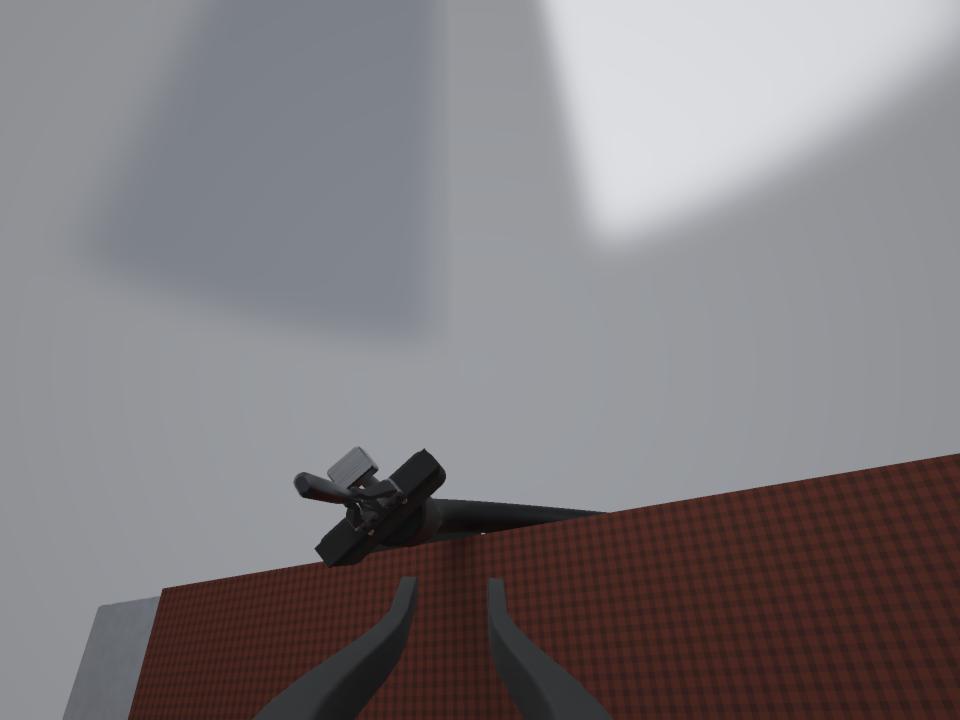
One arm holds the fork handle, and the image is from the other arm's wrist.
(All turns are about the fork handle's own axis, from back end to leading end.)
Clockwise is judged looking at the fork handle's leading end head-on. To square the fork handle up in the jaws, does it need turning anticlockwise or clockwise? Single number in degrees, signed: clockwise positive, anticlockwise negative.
-8
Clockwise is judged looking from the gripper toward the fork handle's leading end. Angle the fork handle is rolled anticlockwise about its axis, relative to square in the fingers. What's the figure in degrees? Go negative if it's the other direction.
8
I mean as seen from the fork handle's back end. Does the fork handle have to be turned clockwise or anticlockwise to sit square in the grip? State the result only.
Clockwise
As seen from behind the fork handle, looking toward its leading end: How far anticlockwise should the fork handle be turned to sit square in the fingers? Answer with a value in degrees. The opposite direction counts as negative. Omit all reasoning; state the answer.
-8
